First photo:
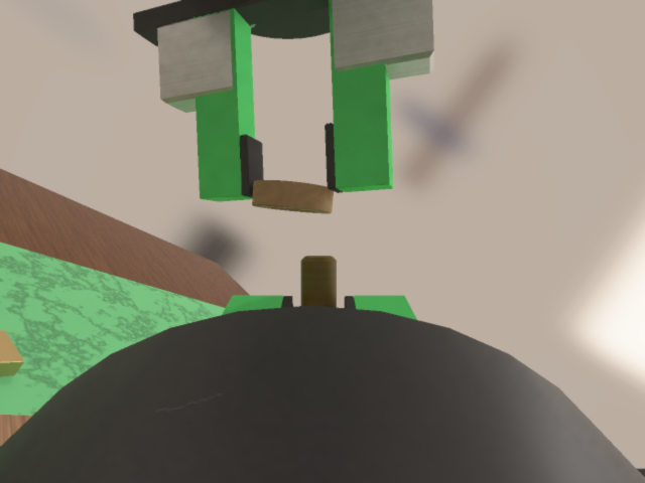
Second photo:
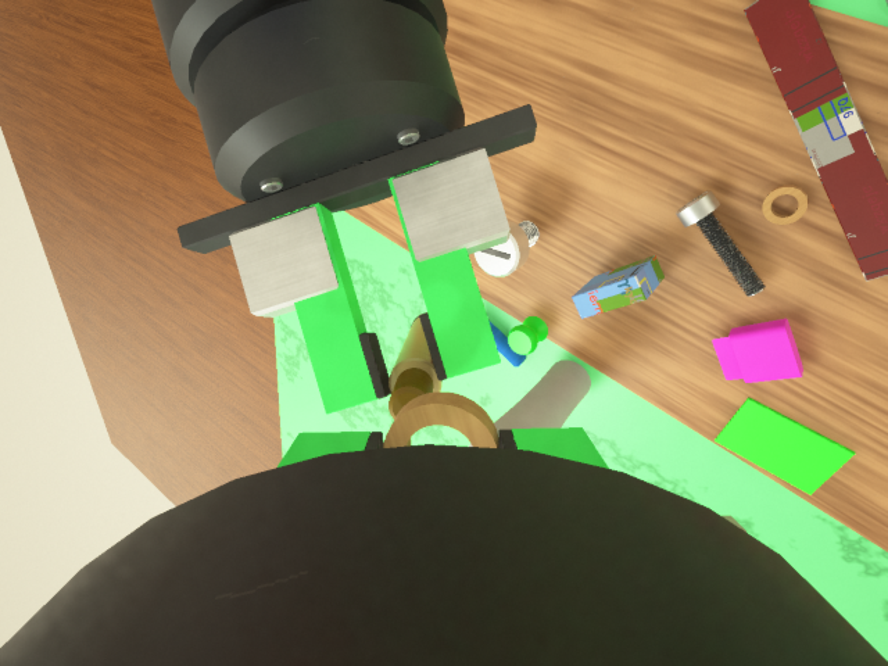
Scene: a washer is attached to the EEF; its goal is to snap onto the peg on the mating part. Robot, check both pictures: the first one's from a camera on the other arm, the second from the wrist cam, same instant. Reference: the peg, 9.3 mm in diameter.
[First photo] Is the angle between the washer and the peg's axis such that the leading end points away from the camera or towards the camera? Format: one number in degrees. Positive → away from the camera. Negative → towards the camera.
+1
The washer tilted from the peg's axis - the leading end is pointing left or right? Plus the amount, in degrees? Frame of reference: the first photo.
left, 5 degrees
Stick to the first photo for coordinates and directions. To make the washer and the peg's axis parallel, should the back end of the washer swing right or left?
left
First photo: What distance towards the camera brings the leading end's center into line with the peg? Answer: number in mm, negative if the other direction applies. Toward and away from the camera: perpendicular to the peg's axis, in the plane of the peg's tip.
+4.8
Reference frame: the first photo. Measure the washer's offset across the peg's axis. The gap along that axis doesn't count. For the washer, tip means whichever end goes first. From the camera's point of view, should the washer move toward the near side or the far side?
Toward the near side.
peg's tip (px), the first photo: (318,256)
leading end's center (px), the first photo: (292,209)
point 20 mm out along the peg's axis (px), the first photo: (318,178)
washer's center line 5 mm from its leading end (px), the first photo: (293,191)
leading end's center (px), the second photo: (444,442)
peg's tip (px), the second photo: (408,408)
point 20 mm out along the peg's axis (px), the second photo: (396,450)
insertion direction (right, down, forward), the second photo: [0.04, -0.24, 0.97]
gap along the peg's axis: 12.2 mm
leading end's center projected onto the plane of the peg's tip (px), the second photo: (446,417)
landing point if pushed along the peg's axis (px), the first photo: (292,255)
